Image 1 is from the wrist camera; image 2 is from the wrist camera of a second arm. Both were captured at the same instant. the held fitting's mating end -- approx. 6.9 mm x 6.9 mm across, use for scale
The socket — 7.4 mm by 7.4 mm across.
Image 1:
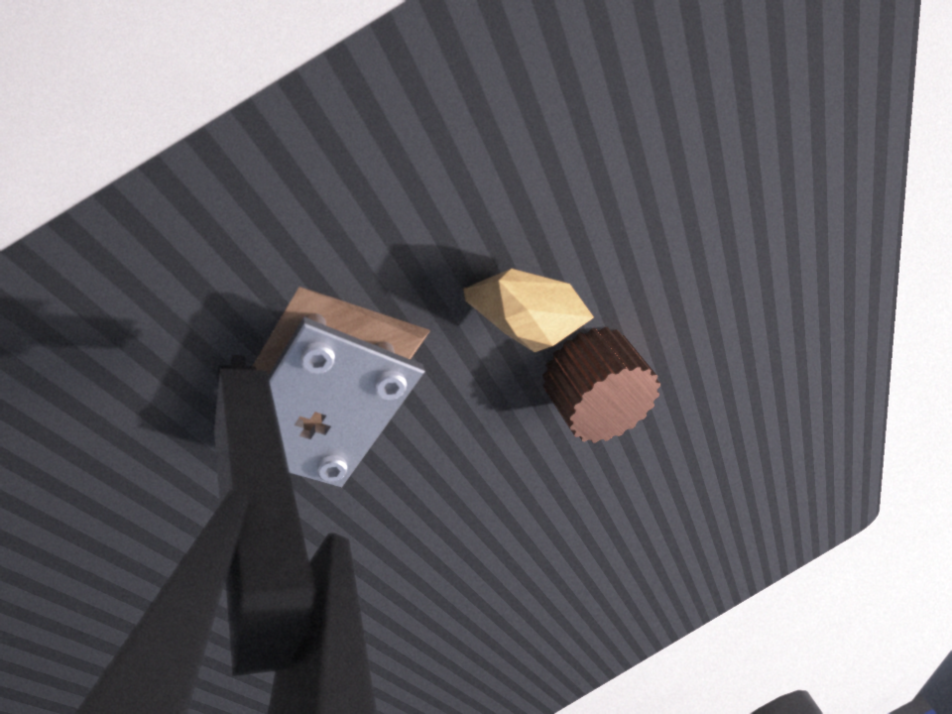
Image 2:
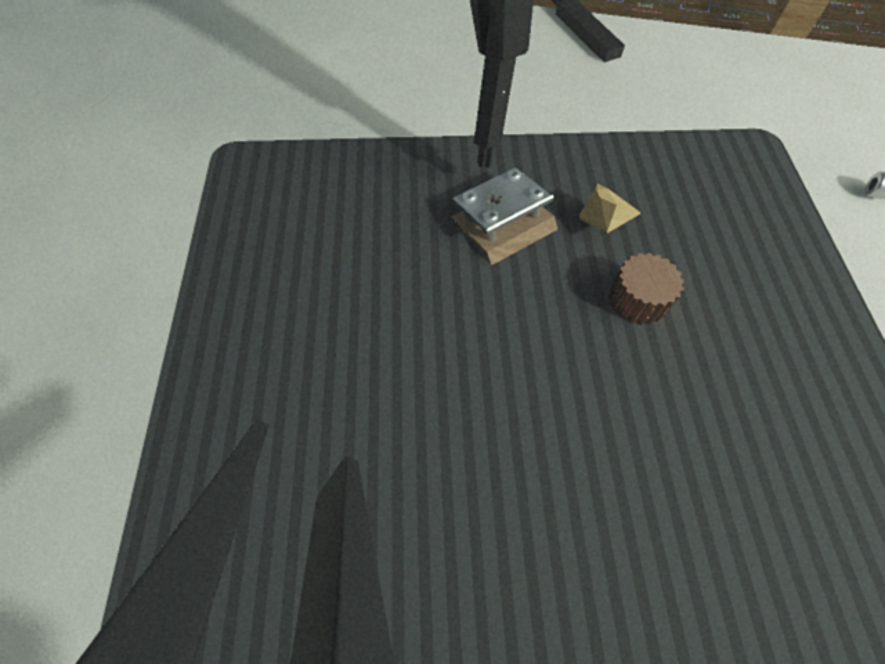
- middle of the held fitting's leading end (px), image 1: [236, 370]
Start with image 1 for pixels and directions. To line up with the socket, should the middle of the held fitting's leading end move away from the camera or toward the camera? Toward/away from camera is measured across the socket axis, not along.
away
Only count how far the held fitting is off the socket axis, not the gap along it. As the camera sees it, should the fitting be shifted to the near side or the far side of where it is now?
the far side
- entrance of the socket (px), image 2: [494, 199]
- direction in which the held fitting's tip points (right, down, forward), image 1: [-0.34, -0.44, 0.83]
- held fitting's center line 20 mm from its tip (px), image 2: [490, 124]
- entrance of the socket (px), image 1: [312, 425]
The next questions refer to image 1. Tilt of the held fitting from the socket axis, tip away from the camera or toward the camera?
away
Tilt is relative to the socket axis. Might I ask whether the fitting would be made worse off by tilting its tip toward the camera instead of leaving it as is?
No
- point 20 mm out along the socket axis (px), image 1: [318, 494]
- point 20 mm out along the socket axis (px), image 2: [494, 161]
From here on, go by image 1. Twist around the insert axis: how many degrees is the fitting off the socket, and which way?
18.5°, counterclockwise
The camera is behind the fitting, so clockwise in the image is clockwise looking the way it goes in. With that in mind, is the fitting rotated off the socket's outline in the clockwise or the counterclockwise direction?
It's rotated off in the counterclockwise direction.
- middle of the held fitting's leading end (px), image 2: [484, 164]
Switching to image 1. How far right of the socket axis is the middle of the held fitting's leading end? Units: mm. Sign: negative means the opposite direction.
-14.5
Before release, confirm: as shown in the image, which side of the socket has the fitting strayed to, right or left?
Left
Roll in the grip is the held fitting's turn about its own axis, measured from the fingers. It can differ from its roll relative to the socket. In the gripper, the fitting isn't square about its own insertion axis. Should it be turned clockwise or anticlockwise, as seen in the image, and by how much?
clockwise, 20.3°
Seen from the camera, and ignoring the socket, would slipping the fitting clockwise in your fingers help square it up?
Yes
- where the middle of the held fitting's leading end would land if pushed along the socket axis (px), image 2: [484, 169]
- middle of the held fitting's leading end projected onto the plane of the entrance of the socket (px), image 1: [236, 361]
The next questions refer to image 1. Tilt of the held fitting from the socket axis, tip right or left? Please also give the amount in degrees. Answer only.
left, 5.2°
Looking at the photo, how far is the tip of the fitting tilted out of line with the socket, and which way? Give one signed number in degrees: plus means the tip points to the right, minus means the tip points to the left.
-5.2°
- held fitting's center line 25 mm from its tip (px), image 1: [246, 439]
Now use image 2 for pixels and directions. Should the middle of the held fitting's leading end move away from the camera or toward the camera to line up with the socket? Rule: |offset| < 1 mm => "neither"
toward
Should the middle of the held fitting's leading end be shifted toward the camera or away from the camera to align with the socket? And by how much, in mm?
toward, 22.2 mm
